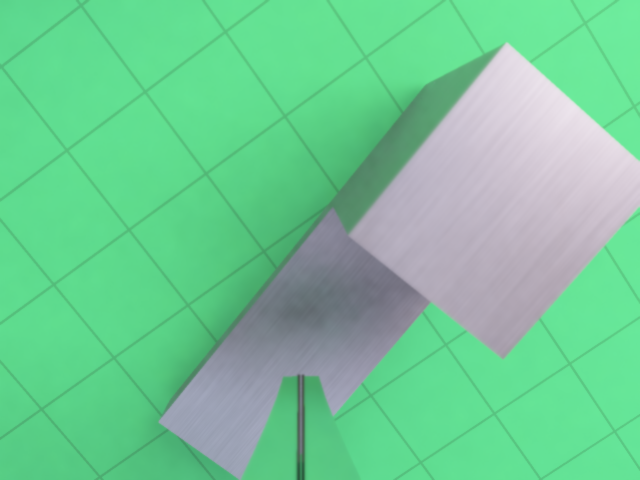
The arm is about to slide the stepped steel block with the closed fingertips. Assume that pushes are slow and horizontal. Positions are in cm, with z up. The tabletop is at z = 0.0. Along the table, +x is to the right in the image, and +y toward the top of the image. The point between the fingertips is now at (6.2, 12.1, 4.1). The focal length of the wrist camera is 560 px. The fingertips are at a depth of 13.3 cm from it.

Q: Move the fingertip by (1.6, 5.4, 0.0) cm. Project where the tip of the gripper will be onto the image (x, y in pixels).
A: (370, 163)

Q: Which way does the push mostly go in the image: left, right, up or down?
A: up

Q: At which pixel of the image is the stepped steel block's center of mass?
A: (403, 245)

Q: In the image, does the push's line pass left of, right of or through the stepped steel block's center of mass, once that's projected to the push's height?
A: Left of it

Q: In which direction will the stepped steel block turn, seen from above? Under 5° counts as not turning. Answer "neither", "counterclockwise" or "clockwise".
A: clockwise

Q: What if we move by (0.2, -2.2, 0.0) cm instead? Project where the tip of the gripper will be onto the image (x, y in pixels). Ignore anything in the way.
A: (309, 476)

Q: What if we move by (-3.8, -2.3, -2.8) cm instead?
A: (170, 424)
